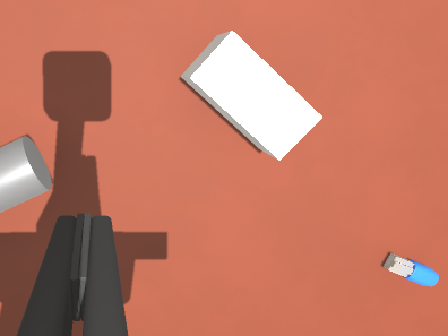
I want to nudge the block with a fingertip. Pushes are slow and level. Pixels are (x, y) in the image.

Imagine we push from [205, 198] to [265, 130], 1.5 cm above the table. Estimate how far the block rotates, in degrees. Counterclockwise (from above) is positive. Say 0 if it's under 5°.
22
